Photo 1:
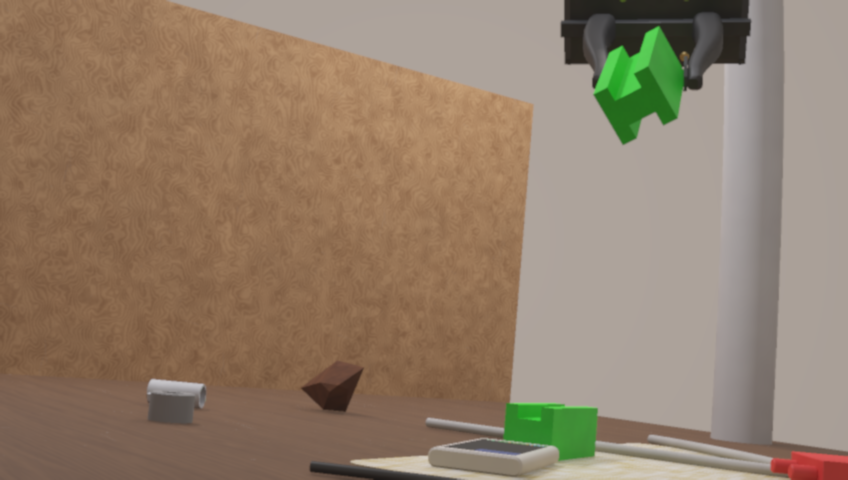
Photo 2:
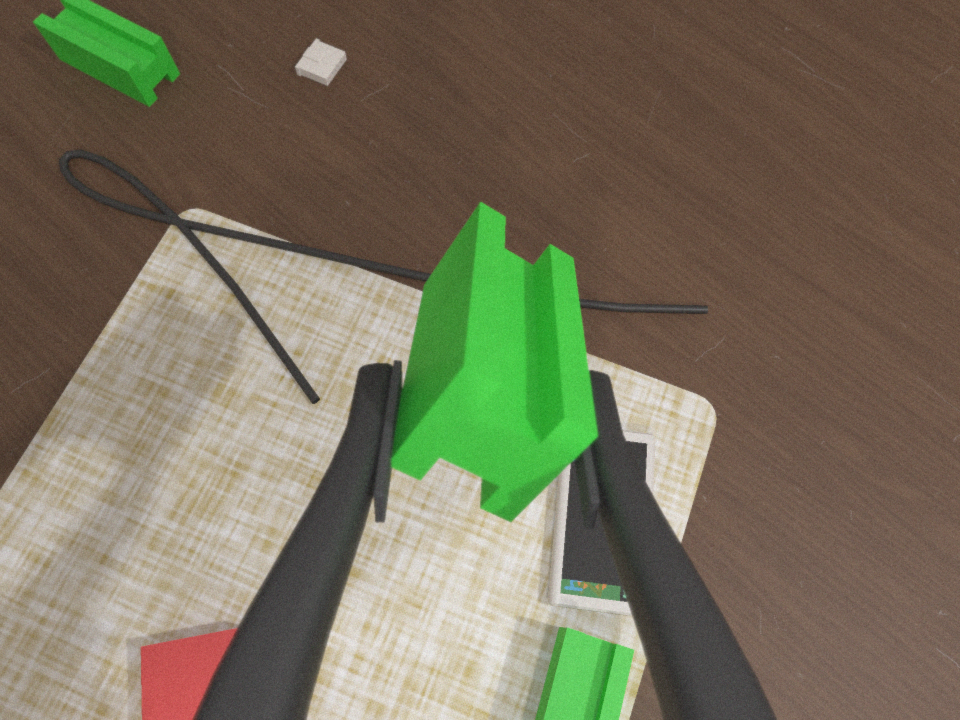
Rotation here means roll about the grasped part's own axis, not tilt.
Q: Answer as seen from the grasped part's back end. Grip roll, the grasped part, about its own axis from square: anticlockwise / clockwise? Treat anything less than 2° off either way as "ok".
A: clockwise
